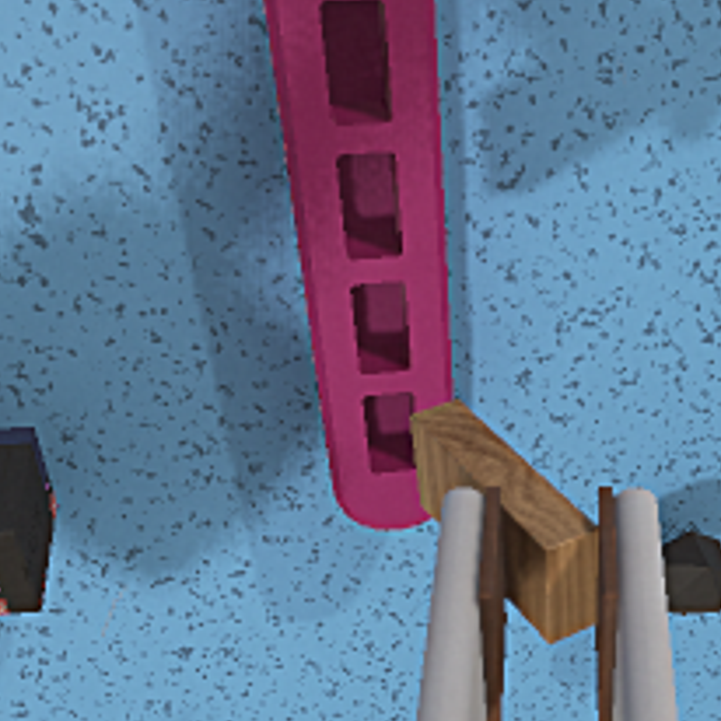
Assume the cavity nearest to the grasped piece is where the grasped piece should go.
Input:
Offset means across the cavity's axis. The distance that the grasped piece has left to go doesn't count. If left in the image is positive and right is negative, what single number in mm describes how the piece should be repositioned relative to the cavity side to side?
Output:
+3 mm
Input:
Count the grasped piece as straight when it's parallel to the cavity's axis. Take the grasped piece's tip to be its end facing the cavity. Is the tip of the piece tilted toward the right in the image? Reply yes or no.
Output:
no
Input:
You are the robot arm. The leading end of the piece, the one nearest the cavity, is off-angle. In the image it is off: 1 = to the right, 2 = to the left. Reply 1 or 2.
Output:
2
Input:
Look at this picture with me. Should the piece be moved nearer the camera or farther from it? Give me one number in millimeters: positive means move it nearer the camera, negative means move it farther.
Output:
-1 mm
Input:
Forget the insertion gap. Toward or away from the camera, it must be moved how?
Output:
Away from the camera
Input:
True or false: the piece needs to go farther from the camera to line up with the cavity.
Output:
True
